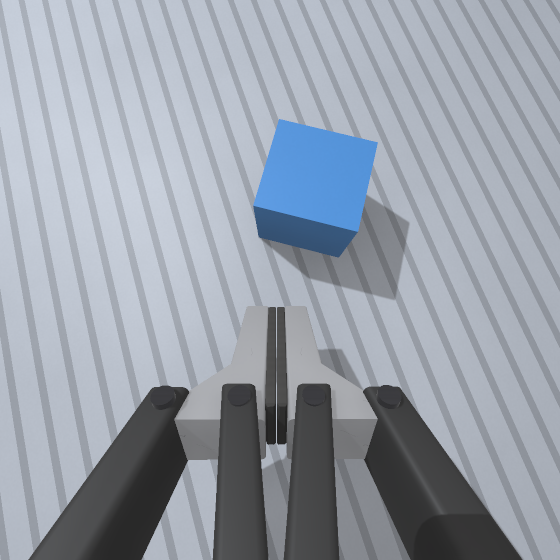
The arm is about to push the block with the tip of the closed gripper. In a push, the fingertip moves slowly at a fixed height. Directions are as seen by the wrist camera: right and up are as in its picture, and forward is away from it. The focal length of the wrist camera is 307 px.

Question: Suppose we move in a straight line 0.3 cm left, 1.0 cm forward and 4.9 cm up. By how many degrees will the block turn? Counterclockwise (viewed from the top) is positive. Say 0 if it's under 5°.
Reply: -39
